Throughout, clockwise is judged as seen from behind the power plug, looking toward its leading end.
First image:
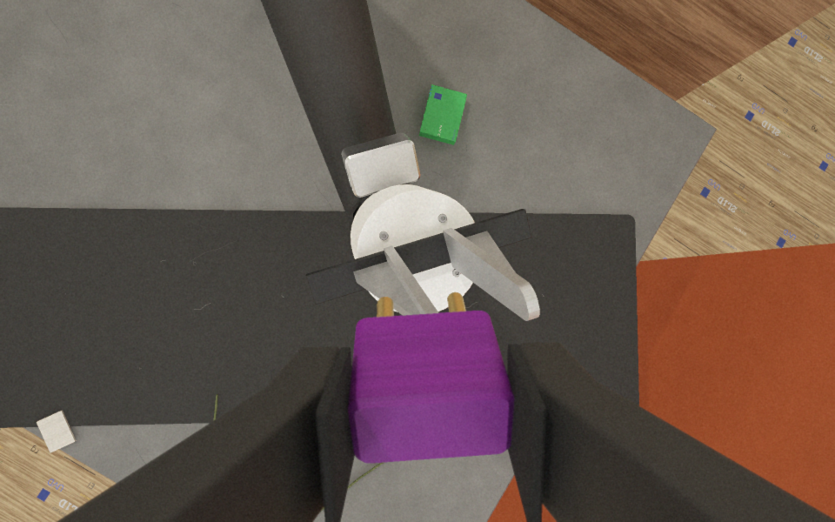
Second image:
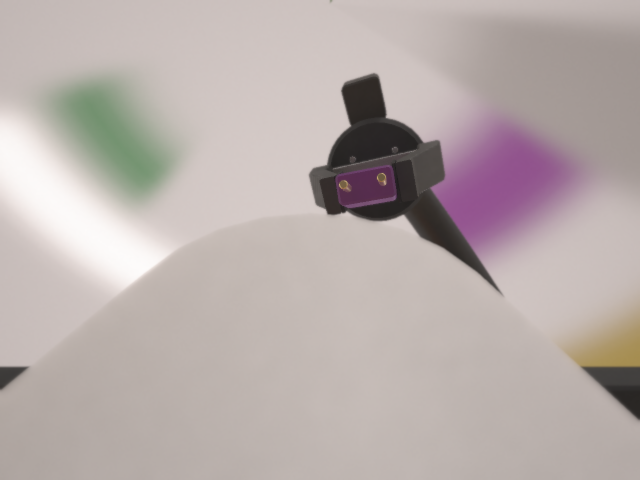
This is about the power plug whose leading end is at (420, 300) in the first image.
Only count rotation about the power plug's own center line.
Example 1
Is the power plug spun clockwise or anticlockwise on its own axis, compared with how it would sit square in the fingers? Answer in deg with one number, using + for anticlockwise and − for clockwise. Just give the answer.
+1
